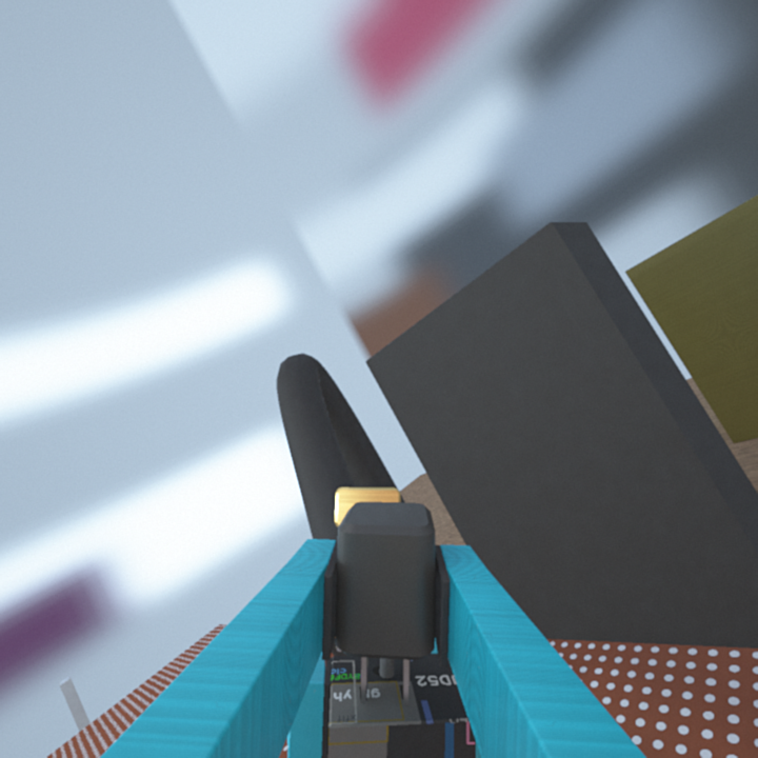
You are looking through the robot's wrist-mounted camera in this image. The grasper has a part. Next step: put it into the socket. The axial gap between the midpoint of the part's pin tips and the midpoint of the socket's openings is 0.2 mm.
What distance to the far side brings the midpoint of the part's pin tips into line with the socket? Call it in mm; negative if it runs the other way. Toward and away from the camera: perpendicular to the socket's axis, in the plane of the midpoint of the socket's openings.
2.7
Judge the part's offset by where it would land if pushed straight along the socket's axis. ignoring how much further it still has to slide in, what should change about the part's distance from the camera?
make it farther
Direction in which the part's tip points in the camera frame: [-0.01, 1.00, -0.08]
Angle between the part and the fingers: 95°
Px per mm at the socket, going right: 3.1
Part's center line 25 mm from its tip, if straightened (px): [387, 604]
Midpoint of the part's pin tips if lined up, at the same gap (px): [381, 681]
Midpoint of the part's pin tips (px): [386, 687]
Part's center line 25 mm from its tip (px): [386, 604]
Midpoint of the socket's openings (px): [381, 681]
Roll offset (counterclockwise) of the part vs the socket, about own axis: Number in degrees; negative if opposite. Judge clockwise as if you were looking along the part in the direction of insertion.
-9
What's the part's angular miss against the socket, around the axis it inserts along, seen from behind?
9 degrees clockwise
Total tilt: 0°
